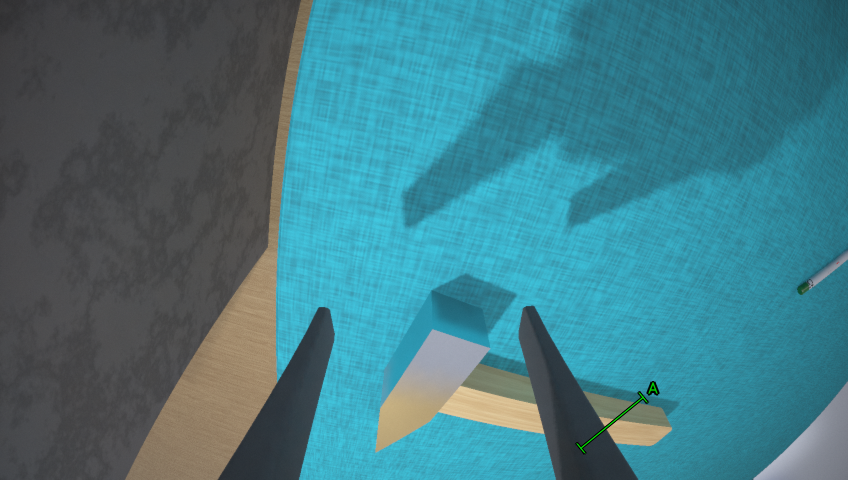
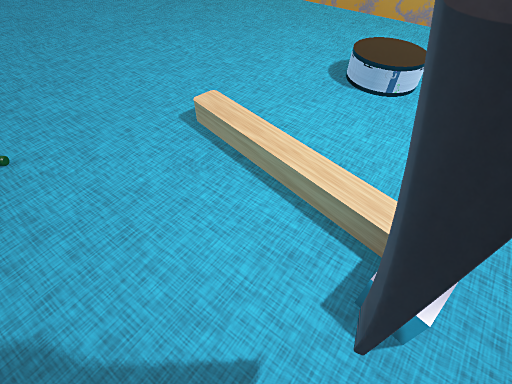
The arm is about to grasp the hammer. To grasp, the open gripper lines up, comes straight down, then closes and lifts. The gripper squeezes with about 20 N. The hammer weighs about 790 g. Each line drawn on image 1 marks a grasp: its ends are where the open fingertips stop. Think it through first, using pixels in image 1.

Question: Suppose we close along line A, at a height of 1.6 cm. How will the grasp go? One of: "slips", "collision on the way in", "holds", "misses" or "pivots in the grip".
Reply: Open fingertips: (580, 448) and (643, 397)
Way in: clear.
The fingers overlap it by 0.8 cm from their tips.
Width at the pads: 2.8 cm
Once gripped, the pads press on it head-on.
Weight: about 790 g
Center of mass: (440, 382), 15.2 cm horizontally from the middle of where it's gripped
That's more twist than the pads can resist.
Answer: pivots in the grip
